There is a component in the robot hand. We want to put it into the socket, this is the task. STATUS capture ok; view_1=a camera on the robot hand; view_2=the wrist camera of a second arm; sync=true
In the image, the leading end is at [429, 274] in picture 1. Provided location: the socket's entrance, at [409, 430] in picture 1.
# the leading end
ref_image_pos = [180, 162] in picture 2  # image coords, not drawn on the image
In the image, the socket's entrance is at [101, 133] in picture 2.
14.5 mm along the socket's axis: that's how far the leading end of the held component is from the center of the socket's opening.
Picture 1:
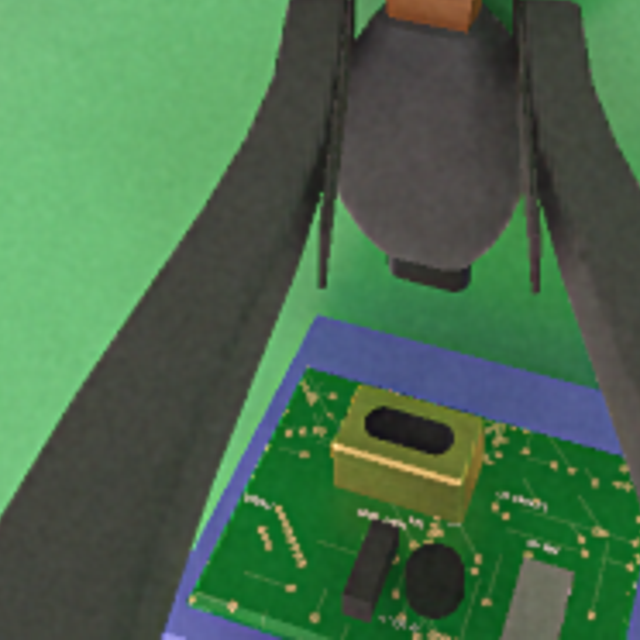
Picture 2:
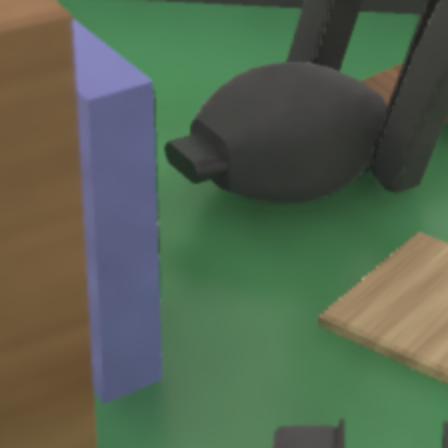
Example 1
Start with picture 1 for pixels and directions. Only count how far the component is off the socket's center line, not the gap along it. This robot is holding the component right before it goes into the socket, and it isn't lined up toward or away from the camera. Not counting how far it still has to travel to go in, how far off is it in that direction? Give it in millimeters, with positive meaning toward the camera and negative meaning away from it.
-10 mm

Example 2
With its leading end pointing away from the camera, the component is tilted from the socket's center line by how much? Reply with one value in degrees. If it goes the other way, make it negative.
-2

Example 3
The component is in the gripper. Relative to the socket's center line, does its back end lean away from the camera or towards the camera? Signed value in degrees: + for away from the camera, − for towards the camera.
+2

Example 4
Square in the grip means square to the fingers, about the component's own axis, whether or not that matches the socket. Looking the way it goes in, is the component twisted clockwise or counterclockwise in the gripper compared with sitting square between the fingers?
It's twisted clockwise in the gripper.

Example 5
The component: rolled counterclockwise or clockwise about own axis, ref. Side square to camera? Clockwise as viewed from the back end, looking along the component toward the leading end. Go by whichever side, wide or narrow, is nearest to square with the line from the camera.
clockwise

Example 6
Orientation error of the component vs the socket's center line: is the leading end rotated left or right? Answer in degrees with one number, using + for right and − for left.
-1

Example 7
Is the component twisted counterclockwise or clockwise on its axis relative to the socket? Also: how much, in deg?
0°

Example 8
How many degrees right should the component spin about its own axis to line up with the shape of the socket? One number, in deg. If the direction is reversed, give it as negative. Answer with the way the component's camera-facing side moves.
0
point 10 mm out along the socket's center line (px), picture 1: [408, 368]
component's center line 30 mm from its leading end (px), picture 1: [433, 72]
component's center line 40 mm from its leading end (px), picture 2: [373, 107]
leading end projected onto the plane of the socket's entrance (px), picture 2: [101, 189]
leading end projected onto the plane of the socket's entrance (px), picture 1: [429, 362]

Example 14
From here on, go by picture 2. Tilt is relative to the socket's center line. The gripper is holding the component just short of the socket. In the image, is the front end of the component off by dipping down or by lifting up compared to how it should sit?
up

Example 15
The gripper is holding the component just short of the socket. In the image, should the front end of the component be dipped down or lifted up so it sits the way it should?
down
